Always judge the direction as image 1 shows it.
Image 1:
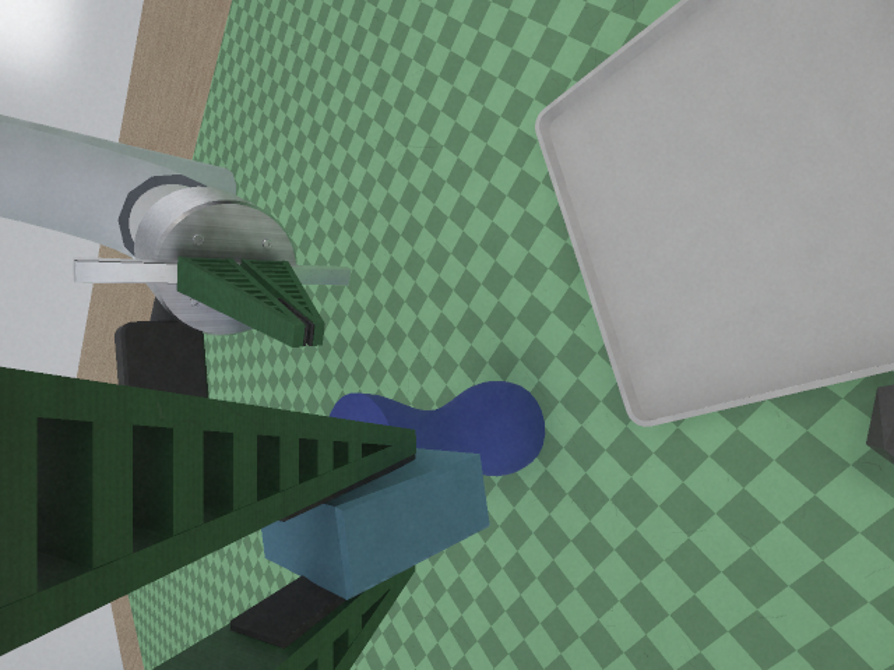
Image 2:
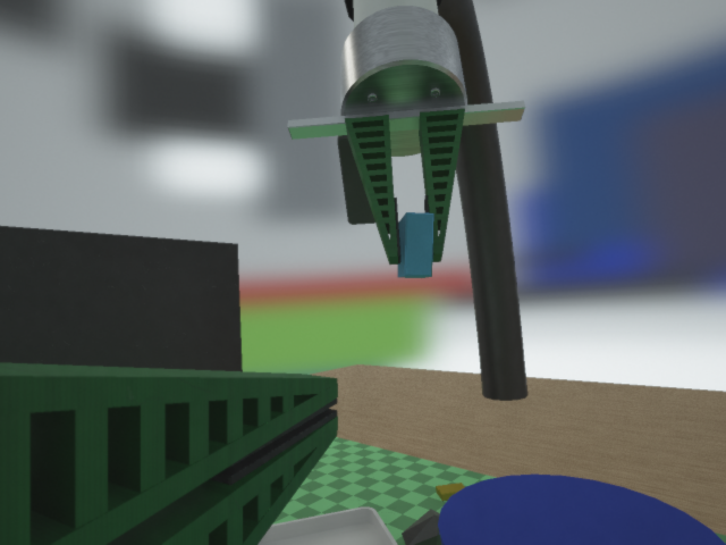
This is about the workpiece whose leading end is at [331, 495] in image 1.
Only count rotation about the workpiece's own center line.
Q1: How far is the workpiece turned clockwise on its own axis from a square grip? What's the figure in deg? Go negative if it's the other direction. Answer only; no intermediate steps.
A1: -5

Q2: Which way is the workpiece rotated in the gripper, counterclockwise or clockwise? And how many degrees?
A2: 5 degrees counterclockwise
